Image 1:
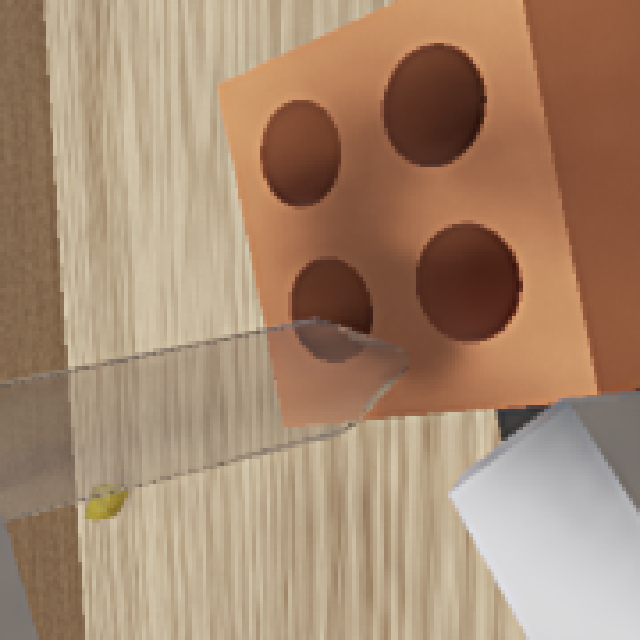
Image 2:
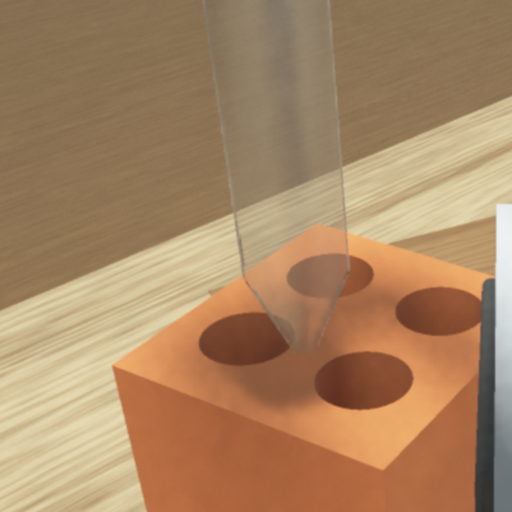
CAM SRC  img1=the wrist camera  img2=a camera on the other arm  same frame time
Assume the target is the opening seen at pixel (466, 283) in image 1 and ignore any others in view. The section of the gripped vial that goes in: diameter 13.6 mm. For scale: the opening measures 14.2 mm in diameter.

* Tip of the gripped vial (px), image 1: x=396, y=360
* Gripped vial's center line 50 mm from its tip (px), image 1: x=42, y=442
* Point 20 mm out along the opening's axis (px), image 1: x=340, y=309
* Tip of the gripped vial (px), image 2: x=304, y=347
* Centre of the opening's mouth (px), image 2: x=364, y=379
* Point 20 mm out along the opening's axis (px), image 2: x=355, y=259
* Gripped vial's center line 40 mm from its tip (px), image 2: x=273, y=60
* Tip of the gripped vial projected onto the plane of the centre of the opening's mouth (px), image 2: x=310, y=397
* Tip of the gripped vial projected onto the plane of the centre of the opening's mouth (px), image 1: x=448, y=348
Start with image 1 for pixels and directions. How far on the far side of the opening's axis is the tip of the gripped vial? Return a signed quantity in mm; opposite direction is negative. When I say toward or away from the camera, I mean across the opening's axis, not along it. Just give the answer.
4.3
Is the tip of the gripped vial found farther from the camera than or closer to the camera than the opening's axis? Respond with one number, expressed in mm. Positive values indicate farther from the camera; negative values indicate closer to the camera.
4.3
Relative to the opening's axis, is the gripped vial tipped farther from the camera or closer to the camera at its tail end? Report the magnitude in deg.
0°
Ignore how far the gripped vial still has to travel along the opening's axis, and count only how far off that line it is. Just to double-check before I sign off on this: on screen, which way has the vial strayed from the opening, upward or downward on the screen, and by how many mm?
Downward, 7.1 mm
